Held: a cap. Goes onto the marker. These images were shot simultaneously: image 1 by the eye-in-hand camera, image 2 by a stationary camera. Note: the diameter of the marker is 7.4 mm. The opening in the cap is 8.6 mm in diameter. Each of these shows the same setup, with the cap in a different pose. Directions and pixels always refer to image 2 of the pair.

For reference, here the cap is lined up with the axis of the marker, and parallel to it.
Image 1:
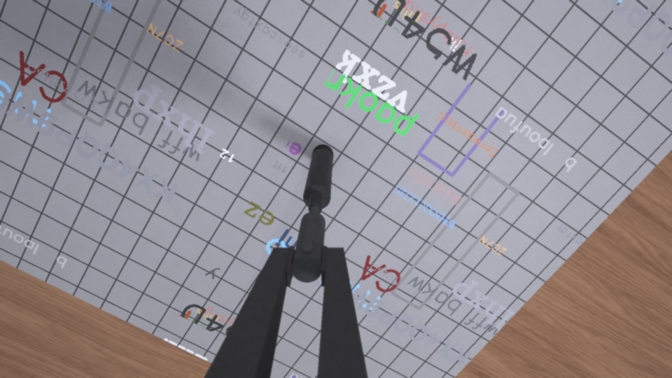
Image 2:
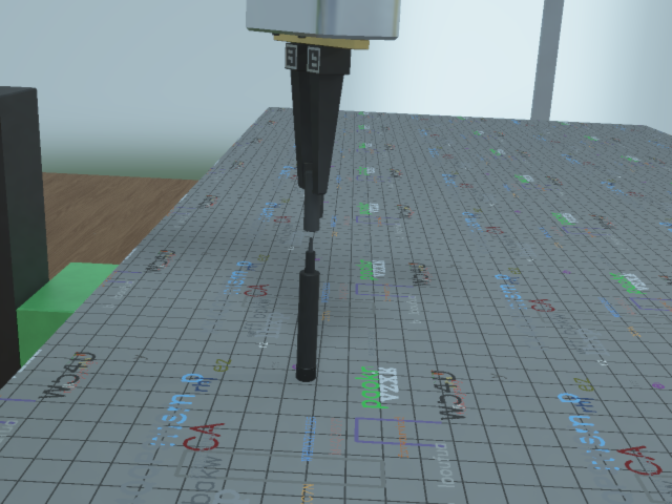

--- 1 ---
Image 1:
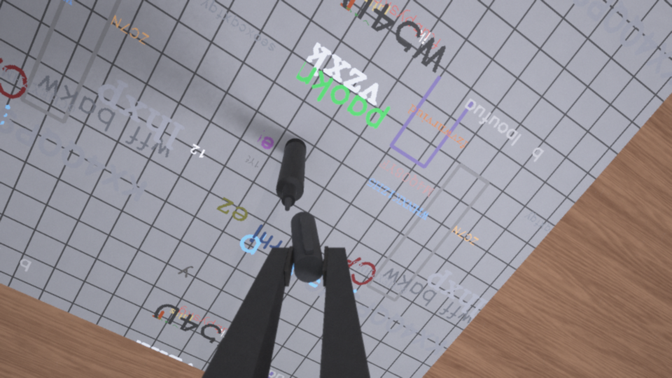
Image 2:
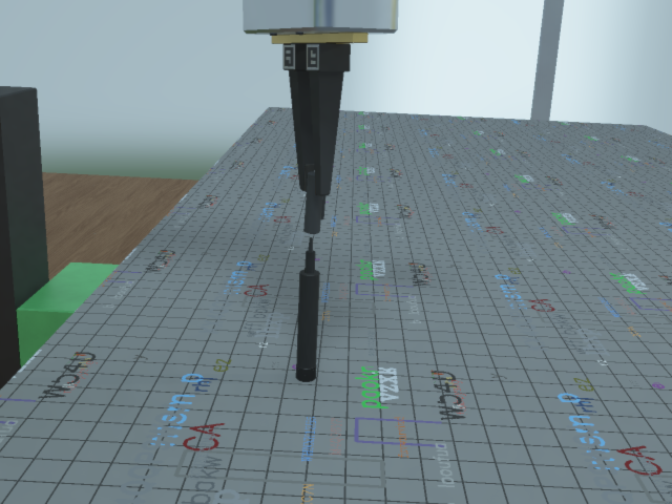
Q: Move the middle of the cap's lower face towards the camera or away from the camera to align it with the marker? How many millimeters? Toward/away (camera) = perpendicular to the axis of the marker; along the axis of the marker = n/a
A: away, 8.3 mm

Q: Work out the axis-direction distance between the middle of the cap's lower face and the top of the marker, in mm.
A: 6.9 mm

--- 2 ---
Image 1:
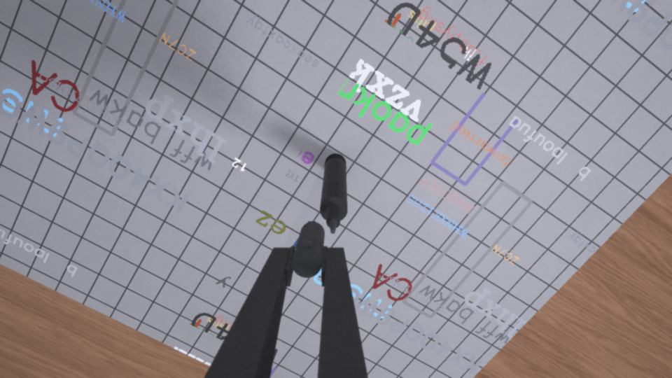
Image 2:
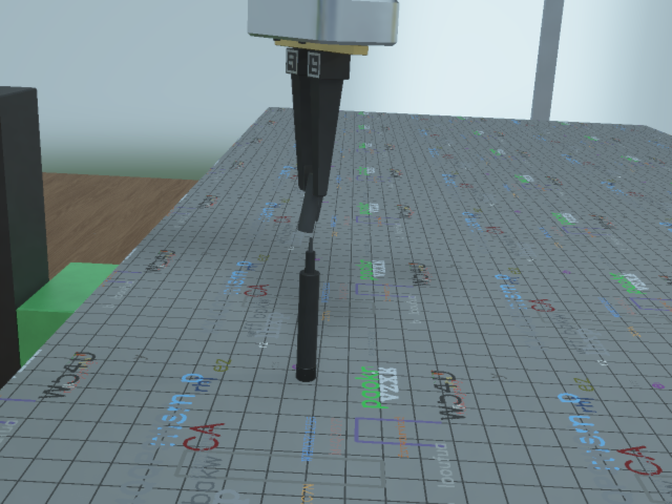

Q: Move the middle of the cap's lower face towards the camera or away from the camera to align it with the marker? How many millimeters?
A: towards, 8.1 mm

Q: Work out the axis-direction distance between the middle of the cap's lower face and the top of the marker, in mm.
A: 2.4 mm

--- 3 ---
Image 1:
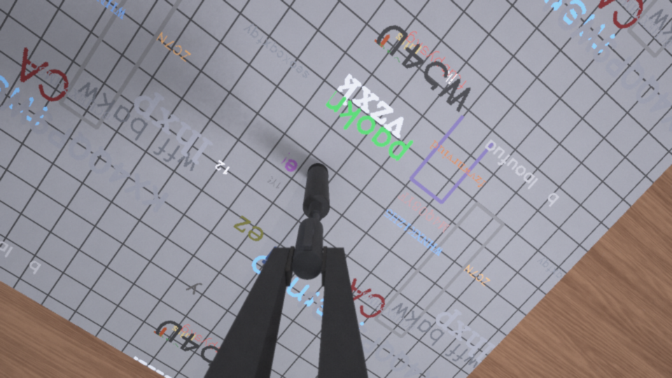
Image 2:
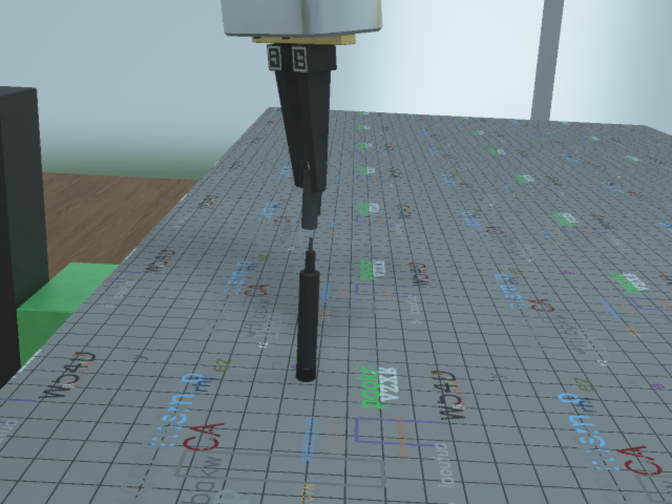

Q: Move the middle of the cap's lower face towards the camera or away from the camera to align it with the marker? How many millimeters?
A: towards, 1.3 mm

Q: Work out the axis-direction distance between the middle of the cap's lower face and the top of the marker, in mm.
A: 6.7 mm

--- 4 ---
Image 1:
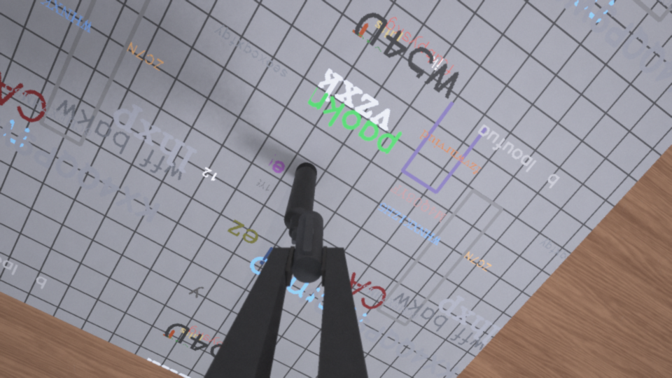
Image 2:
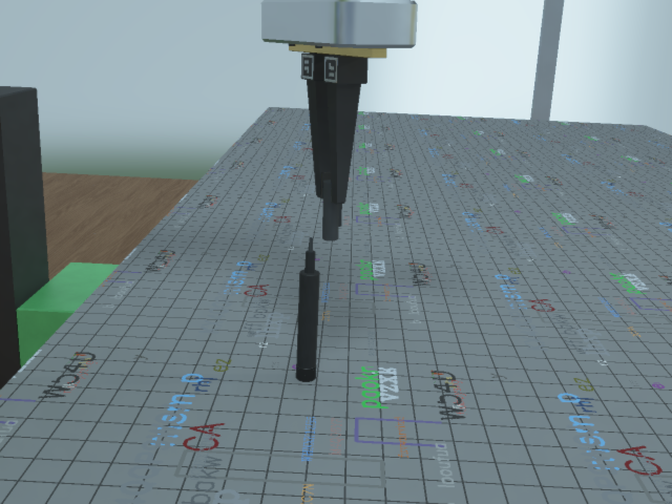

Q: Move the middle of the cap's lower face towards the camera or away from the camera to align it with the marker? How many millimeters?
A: away, 1.5 mm

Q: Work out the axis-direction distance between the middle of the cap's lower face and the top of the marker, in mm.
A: 0.3 mm

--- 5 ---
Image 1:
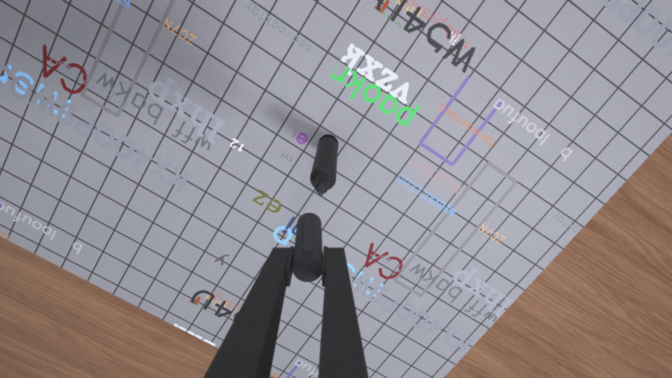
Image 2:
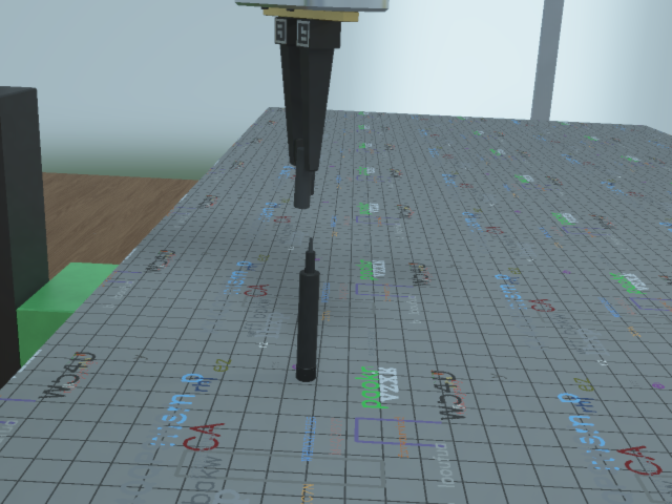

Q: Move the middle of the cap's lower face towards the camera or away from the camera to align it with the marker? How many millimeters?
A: towards, 0.4 mm

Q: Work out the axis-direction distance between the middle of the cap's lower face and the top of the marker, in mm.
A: 21.7 mm
